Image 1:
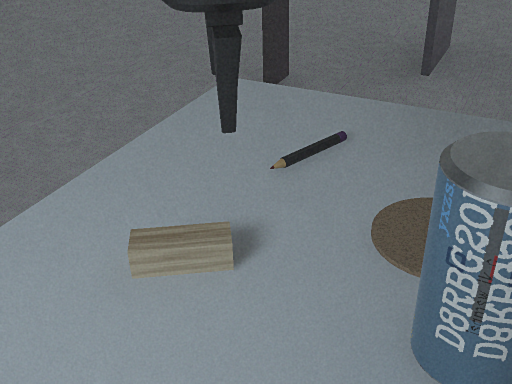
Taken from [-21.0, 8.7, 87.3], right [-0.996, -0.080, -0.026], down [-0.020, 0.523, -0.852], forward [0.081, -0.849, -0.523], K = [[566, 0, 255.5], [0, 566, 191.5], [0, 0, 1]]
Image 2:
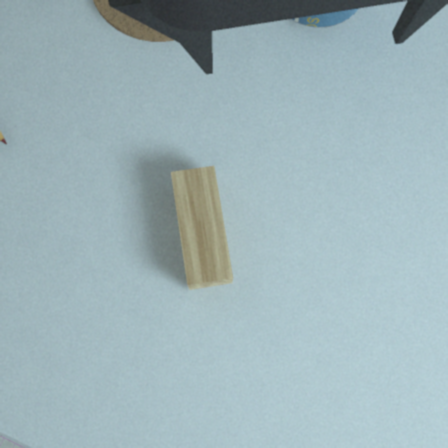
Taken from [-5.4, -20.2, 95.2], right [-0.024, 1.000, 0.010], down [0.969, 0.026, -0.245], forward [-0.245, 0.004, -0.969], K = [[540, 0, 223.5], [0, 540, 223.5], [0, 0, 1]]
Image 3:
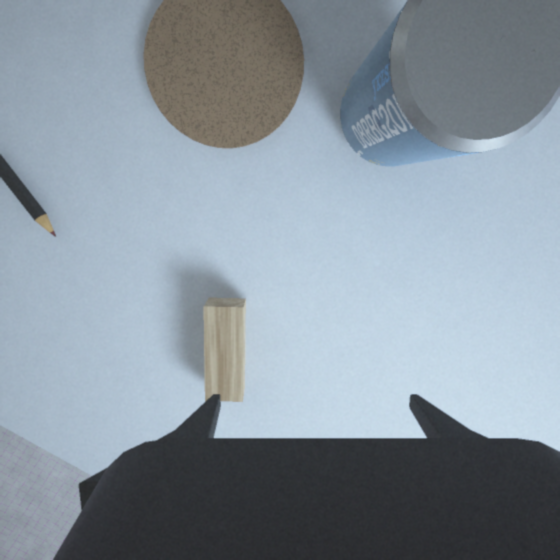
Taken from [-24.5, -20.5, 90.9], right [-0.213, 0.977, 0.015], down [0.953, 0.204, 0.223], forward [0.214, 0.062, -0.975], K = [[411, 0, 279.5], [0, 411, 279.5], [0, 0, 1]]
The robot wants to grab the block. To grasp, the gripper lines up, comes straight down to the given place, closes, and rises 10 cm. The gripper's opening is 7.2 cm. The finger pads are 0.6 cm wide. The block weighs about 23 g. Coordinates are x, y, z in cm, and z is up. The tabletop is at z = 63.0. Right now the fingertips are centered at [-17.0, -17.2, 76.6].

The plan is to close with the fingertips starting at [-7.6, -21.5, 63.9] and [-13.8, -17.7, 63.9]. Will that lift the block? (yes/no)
no
